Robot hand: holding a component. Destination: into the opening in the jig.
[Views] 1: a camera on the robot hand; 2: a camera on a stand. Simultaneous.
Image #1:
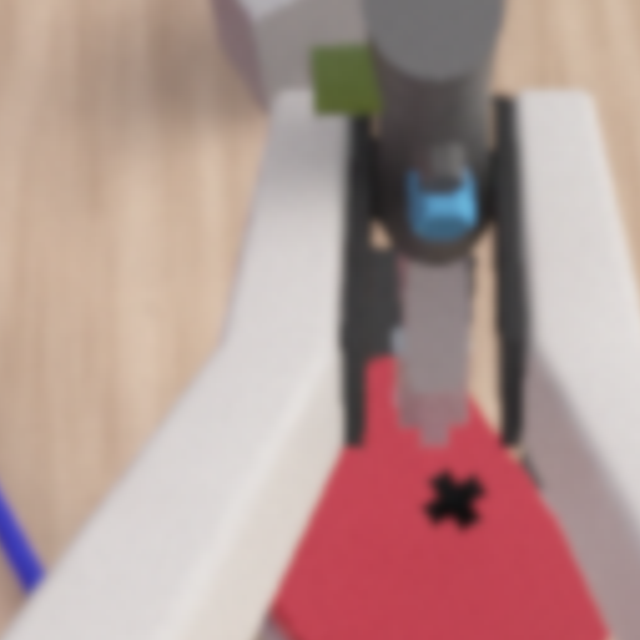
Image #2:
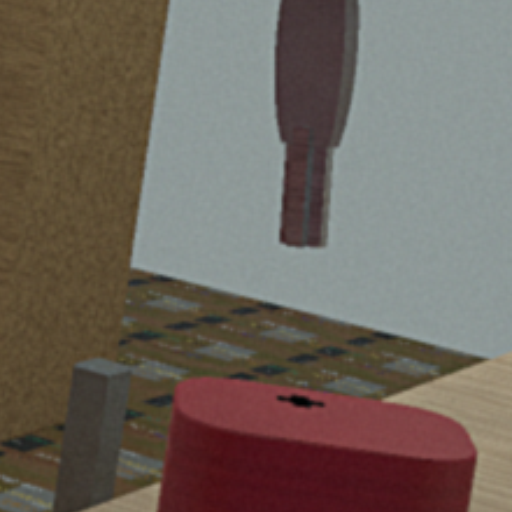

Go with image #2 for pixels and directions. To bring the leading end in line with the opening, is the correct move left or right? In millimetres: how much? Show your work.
Leading end at (302, 245), opening at (300, 401)
Gap along the axis ≈ 25.9 mm
Pushed straight in, it lands at (278, 399)
Its miss has a component of 22.1 px left
Scale that way ≈ 6.1 px/mm
Offset = 22.1 / 6.1 = 3.6 mm
Final answer: Right, 3.6 mm
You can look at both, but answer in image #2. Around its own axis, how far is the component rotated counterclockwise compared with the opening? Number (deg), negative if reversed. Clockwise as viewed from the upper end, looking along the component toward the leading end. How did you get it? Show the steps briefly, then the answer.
Across its leading end, its midline runs from (282, 242) to (323, 248)
Matched to the opening, that would run from (280, 243) to (325, 246)
So it's rolled about 28° clockwise
Final answer: -28
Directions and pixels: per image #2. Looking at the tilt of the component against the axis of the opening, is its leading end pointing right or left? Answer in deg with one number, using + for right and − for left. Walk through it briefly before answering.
Leading end at (302, 245)
30 mm back along its center line: (315, 62)
If it were straight, that would be at (330, 64)
The difference has a component of 15.6 px left
At about 6.17 px/mm, that's 15.6 / 6.17 = 2.5 mm
Its upper end leans asin(2.5 / 30) = 5° that way, so its leading end points right
Final answer: 5
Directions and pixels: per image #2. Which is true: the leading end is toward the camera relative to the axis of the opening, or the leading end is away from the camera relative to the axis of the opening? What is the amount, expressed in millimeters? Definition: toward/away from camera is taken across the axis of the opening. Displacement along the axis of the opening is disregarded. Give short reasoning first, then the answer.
Image #2: leading end at (302, 245), opening at (300, 401)
Image #1: leading end at (432, 415), opening at (454, 500)
Let g be the gap along the axis, d the offset away from image #2's camera, and s the offset to the right in image #2
s ≈ -3.6 mm
In image #2 it looks 24.9 mm out along the axis: 0.97 g + 0.24 d = 24.9
In image #1 it looks -2.8 mm across the axis (right is positive): 0.86 d + 0.51 s = -2.8
Solving: g = 25.9 mm, d = -1.1 mm
Final answer: Toward, 1.1 mm
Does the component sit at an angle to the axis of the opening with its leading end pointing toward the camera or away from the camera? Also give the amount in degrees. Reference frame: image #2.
Toward, 3 deg
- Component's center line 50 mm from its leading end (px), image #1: (432, 182)
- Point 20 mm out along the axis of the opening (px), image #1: (456, 454)
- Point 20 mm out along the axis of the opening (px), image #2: (319, 282)
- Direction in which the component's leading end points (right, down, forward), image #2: [-0.07, 1.00, 0.03]
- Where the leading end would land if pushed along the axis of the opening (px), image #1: (432, 478)
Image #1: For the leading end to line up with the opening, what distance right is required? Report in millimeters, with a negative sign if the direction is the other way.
2.7
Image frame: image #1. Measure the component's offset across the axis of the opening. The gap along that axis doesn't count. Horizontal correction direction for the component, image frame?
right
